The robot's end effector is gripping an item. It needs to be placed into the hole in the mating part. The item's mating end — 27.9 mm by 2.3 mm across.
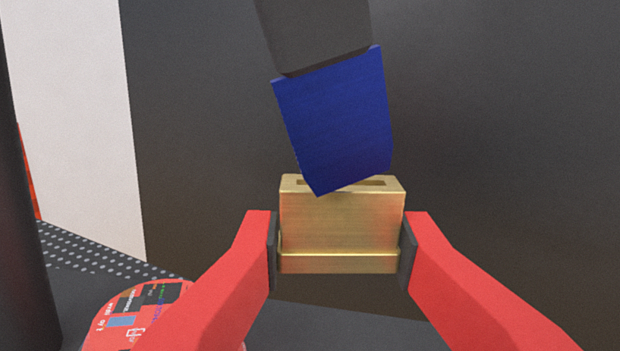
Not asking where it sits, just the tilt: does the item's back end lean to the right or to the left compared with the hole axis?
Left

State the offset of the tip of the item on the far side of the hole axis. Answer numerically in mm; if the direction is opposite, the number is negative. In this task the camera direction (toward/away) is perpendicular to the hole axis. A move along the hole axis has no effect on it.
-11

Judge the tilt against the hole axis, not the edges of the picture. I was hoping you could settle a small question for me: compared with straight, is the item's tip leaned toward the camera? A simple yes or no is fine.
No

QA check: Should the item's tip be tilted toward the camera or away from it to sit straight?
The tip should be tilted 14.6° toward the camera.

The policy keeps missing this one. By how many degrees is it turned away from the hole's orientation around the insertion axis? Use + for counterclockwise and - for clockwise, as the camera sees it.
13.1°

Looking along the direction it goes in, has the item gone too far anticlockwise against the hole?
Yes

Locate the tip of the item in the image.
(353, 182)

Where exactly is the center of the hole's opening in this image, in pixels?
(341, 182)

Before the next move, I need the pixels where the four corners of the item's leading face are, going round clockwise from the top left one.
(315, 195), (387, 168), (389, 169), (316, 197)

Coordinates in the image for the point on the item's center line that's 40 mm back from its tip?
(322, 47)

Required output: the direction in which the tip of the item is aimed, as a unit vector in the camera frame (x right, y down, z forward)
[0.24, 0.79, 0.56]

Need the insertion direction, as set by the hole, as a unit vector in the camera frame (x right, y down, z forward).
[-0.03, 0.92, 0.38]

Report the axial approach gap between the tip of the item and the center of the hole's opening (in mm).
5 mm

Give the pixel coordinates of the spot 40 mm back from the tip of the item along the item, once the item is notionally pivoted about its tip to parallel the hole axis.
(364, 38)

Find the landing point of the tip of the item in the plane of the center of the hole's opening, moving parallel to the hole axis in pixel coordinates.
(351, 196)
